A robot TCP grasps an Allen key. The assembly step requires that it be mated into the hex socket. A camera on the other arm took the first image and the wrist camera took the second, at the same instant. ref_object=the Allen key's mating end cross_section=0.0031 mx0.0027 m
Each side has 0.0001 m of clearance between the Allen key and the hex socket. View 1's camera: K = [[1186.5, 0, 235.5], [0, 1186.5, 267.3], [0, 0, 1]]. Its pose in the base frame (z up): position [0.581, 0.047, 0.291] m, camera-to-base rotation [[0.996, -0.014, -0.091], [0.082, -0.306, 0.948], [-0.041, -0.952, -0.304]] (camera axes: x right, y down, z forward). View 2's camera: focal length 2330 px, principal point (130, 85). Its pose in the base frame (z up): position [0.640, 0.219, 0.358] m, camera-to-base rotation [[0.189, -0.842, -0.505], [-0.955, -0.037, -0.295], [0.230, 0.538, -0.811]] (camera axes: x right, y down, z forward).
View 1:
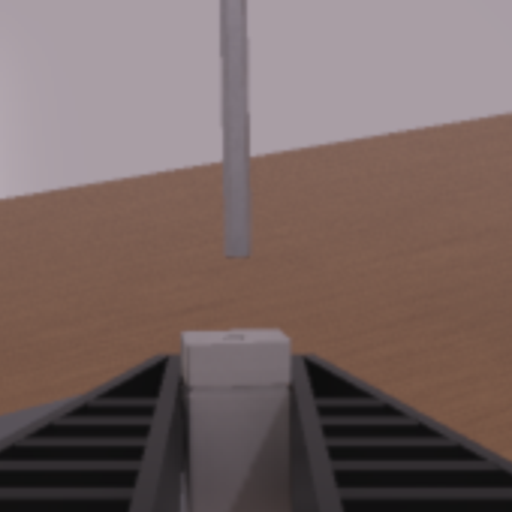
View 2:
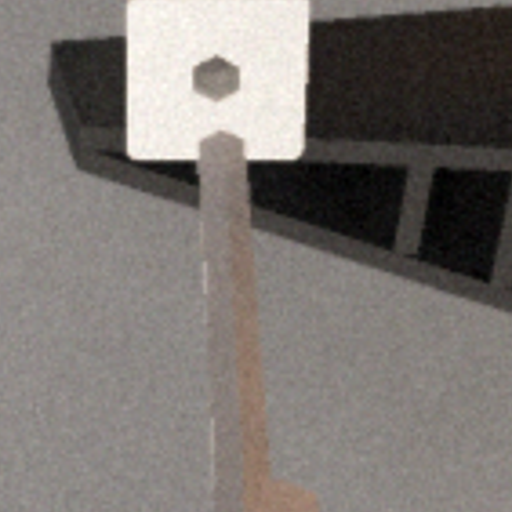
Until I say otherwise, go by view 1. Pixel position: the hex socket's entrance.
(234, 336)

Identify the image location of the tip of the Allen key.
(238, 257)

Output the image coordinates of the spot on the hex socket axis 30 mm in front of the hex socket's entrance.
(228, 67)

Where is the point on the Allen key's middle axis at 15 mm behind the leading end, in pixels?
(235, 122)

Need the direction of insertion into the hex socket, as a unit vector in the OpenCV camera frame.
[0.02, 1.00, 0.07]

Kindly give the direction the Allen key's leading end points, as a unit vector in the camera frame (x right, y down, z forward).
[0.02, 1.00, 0.07]

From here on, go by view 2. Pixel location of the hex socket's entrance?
(216, 80)

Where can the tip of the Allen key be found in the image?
(221, 149)

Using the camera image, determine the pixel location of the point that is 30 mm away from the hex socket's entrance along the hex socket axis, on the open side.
(235, 385)

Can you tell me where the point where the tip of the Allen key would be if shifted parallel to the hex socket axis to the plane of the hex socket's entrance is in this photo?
(216, 70)

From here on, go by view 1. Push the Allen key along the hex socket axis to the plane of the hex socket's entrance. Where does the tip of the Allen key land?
(240, 336)

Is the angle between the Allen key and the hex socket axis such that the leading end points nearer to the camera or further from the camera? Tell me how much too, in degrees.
0°

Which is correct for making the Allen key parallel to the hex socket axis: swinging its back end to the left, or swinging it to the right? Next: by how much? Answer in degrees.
0°

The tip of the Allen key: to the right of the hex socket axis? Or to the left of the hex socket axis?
Right

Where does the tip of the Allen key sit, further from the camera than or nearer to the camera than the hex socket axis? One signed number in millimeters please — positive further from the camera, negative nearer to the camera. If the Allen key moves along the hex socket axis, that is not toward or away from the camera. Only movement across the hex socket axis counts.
+0.1
